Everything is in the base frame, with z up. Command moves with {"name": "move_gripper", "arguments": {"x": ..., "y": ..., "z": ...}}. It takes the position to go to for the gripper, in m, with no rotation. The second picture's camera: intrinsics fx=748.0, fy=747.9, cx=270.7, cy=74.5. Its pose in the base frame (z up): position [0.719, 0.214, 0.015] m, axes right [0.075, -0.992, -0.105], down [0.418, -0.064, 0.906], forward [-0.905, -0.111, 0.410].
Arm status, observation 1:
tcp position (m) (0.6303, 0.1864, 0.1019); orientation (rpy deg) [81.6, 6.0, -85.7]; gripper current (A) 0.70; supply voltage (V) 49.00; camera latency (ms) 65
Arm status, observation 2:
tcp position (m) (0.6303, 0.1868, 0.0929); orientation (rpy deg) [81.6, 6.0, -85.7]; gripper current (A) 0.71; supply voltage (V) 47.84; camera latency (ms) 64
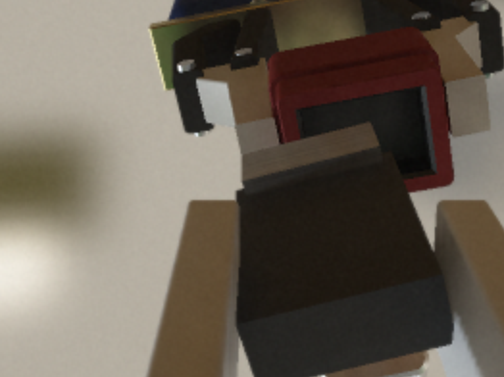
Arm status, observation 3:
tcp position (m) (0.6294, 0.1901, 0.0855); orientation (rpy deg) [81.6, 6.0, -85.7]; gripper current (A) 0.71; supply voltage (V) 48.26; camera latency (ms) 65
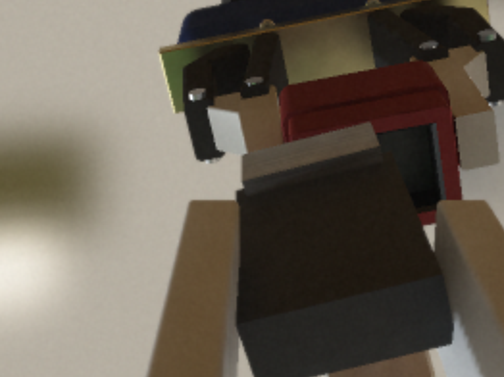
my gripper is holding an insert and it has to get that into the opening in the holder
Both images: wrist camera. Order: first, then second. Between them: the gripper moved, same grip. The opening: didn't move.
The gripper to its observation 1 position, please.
{"name": "move_gripper", "arguments": {"x": 0.6303, "y": 0.1864, "z": 0.1019}}
